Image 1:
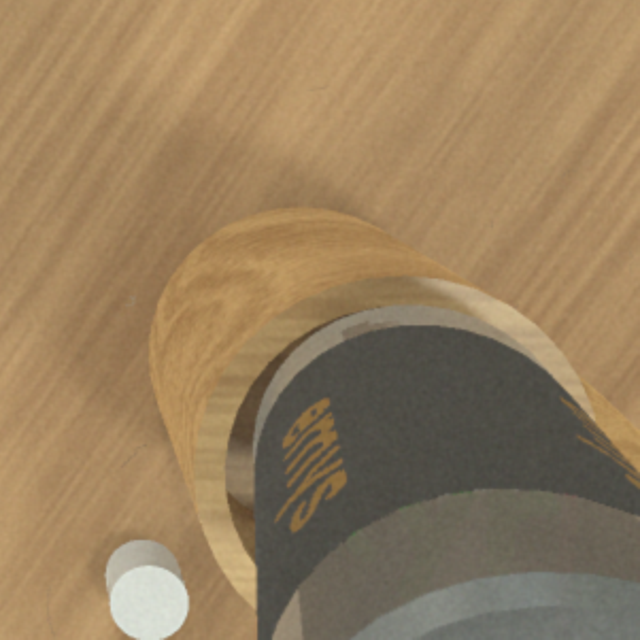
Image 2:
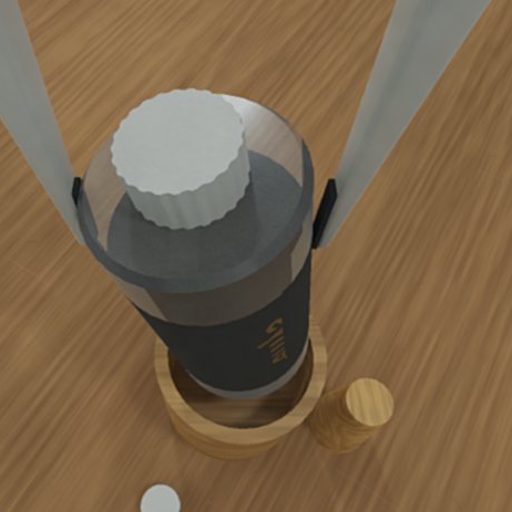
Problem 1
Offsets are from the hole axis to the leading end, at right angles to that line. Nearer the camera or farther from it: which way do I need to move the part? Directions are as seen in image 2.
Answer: Nearer the camera.
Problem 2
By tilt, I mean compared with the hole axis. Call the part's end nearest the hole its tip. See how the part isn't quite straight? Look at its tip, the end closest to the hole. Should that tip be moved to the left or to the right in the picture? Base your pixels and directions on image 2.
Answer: Left
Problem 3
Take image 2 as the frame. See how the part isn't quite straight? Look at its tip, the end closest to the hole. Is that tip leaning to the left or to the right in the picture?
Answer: Right
